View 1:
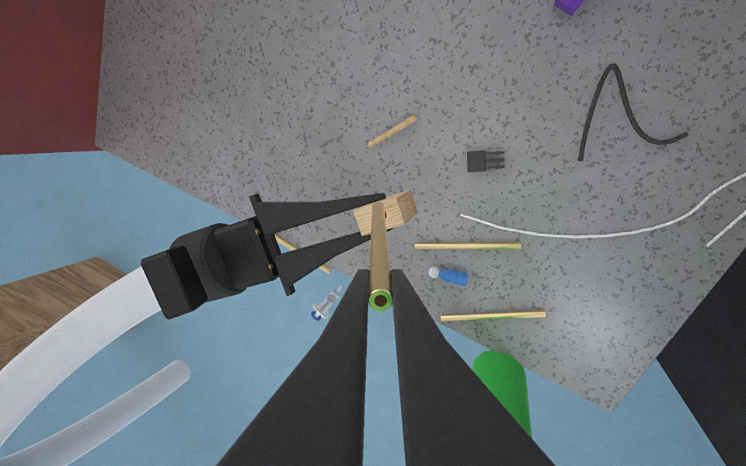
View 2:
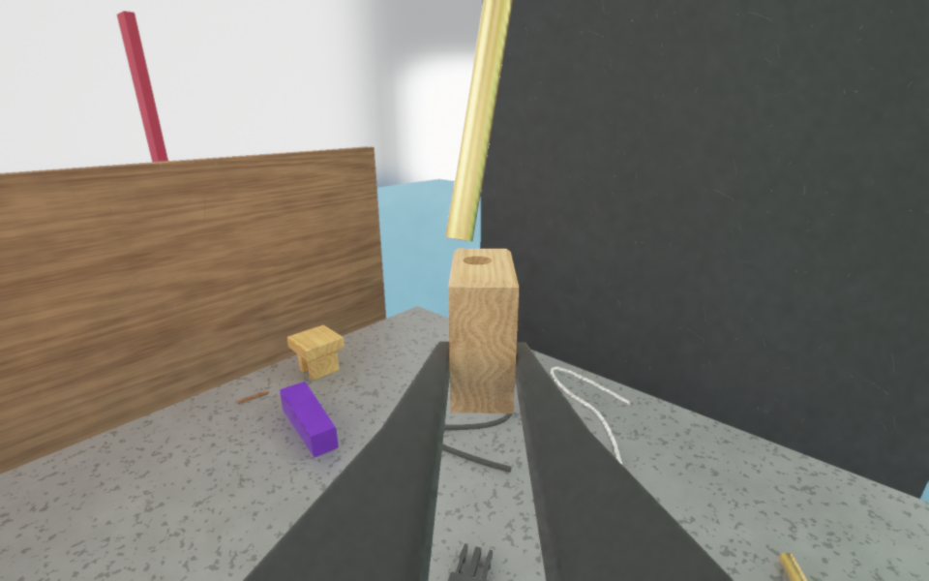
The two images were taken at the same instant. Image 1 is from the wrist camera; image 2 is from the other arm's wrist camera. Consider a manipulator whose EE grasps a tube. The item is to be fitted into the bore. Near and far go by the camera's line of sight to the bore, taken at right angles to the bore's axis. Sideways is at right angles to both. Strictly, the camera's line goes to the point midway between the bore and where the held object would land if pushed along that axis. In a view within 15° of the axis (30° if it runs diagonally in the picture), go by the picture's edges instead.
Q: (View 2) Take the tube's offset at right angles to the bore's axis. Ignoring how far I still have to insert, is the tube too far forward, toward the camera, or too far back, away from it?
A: It's too far back.
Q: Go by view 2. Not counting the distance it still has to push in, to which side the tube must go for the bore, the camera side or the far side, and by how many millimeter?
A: To the camera side, 3 mm.
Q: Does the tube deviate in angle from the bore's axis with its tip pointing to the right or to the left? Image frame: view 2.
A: Left
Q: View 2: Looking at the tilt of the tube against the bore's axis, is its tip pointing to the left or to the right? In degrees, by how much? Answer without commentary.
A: Left, 9°
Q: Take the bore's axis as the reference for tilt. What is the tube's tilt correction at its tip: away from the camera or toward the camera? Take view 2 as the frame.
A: The tip needs 17° away from the camera.
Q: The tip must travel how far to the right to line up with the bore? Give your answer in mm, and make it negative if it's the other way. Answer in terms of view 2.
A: 6
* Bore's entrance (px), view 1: (380, 215)
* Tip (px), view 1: (378, 207)
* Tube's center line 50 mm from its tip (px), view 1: (378, 228)
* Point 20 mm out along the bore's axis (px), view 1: (371, 220)
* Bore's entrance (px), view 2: (477, 260)
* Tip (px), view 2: (459, 239)
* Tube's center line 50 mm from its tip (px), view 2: (483, 87)
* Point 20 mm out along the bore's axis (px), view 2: (477, 200)
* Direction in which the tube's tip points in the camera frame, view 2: [-0.16, 0.98, 0.08]
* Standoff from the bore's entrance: 7 mm
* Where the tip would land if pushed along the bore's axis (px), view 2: (459, 258)
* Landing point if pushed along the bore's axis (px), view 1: (380, 206)
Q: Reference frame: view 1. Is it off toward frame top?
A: Yes
